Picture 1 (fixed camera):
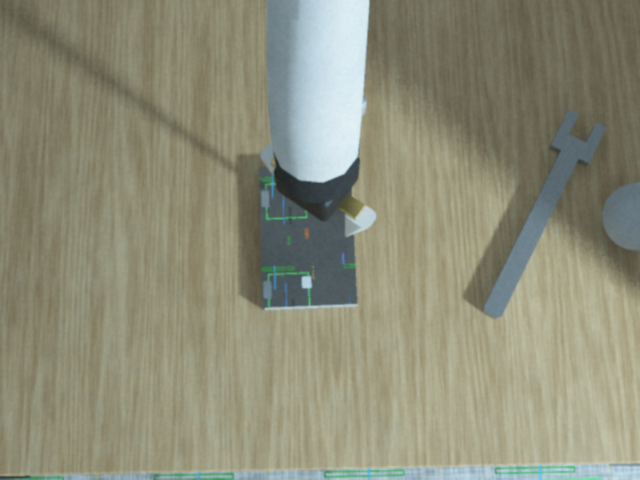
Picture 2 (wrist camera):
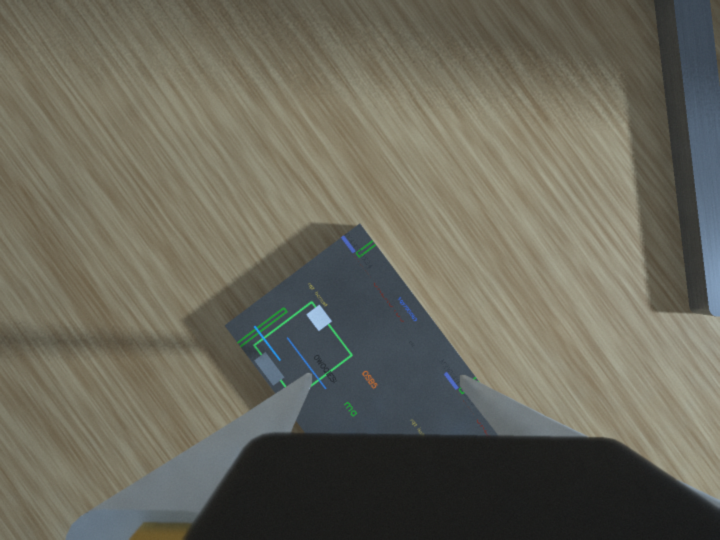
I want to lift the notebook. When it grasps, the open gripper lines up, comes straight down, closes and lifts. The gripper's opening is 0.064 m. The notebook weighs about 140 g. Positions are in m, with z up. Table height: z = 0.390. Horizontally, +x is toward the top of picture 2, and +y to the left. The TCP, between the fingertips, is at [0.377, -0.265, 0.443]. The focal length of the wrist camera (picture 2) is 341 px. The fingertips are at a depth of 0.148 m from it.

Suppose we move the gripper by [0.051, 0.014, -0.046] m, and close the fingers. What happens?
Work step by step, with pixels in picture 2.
Open fingertips: [300, 262] and [413, 263]
Their height above the table: 0.008 m
Way in: clear.
The fingers overlap it by 0.005 m from their tips.
They meet a corner or a slope.
That's too steep for friction to hold.
Answer: It slips out as the fingers close.
